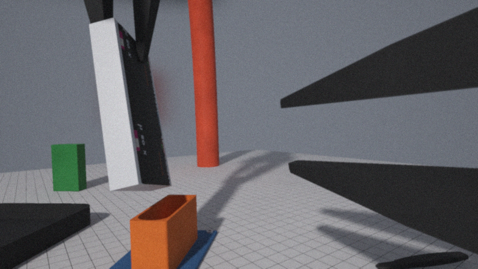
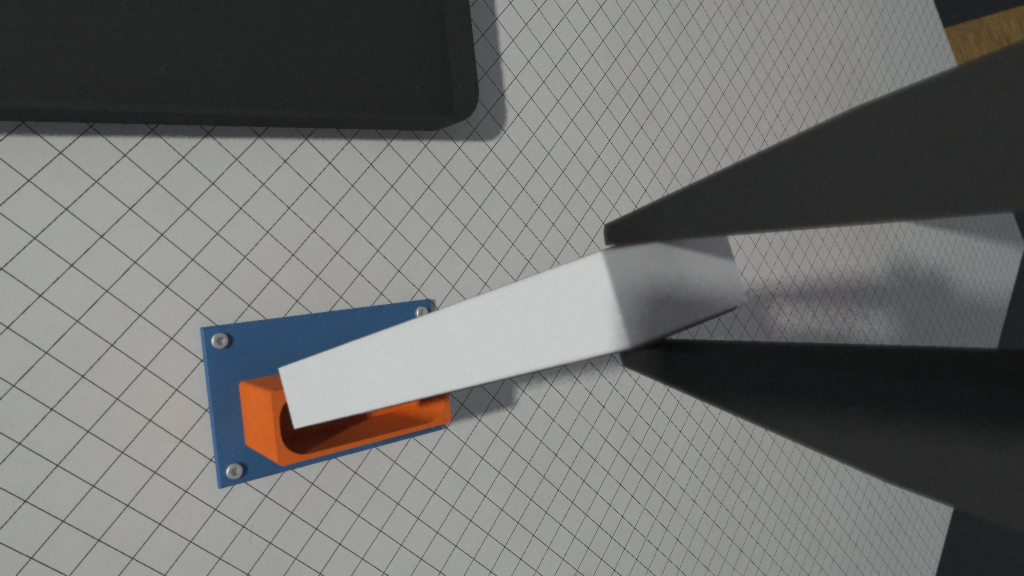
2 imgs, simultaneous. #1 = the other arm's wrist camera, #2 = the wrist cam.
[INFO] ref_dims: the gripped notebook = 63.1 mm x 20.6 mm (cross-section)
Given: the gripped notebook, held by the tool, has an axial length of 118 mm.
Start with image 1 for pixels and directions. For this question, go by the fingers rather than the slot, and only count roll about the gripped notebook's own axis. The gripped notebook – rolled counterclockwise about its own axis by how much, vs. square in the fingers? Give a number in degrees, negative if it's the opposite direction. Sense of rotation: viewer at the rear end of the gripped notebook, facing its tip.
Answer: -3
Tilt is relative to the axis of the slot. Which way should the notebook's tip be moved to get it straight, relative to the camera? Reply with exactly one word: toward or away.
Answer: away
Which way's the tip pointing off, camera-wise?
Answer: Toward the camera.
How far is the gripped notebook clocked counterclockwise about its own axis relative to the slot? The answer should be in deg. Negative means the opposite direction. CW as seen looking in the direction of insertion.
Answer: 3
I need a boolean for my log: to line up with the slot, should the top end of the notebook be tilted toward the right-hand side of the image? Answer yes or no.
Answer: yes
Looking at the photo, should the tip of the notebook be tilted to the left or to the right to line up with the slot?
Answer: To the left.
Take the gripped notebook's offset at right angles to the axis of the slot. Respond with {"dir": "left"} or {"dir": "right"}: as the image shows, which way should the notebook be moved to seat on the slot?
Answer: {"dir": "right"}
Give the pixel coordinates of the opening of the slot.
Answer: [167, 205]
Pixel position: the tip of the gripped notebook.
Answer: [145, 188]
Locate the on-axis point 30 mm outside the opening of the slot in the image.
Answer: [166, 165]
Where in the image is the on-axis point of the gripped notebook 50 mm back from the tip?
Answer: [135, 122]
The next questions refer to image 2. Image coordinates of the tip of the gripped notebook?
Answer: [369, 375]
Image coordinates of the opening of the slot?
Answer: [368, 408]
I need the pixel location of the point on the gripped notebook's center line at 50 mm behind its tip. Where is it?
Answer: [473, 344]
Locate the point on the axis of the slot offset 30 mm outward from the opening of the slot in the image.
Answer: [409, 420]
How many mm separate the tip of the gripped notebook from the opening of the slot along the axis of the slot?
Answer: 14.2 mm
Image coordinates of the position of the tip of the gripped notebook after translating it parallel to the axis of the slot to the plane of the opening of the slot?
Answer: [351, 371]
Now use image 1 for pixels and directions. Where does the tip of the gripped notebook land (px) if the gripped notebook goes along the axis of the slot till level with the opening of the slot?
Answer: [146, 207]
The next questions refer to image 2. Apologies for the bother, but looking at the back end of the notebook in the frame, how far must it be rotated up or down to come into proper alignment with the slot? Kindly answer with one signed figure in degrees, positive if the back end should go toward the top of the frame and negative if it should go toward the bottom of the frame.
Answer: -17°
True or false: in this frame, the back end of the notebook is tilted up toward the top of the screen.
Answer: True
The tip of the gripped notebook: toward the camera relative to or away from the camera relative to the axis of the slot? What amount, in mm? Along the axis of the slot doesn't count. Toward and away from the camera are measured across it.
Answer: toward, 10.4 mm
